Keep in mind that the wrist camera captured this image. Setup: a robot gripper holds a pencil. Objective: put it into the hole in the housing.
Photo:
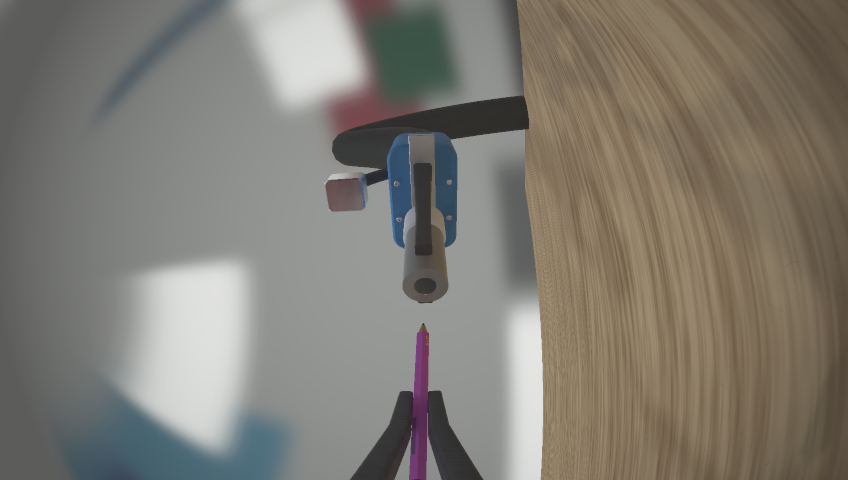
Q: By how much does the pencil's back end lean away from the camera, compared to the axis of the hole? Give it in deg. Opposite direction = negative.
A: -5

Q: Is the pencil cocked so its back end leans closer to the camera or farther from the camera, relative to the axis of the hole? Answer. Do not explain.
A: closer

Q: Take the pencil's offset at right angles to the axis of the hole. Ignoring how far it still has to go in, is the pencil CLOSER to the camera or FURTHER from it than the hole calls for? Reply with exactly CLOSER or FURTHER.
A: FURTHER

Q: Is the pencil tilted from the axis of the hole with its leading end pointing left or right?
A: right

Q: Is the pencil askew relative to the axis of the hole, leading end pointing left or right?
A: right

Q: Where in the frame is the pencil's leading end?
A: [423, 323]

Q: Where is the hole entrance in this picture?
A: [425, 286]

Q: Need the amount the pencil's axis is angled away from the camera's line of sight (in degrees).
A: 46

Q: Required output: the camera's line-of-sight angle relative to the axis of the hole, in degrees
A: 44

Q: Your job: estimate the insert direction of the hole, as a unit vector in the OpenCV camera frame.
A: [-0.01, -0.59, 0.80]

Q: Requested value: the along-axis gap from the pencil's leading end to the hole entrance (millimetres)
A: 0.2
